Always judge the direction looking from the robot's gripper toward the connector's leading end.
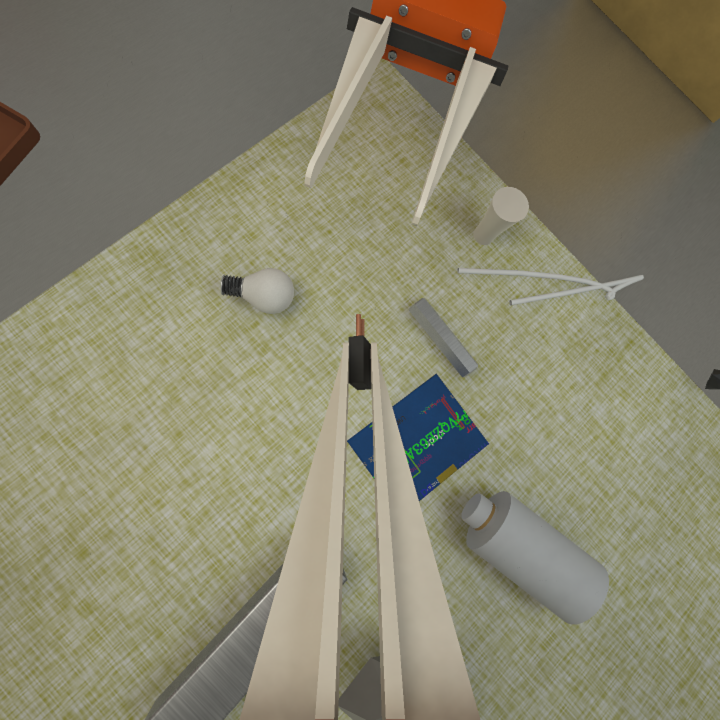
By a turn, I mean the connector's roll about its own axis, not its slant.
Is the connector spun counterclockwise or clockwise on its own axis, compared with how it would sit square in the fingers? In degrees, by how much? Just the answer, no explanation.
Counterclockwise, 17 degrees
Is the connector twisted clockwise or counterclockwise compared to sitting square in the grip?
Counterclockwise
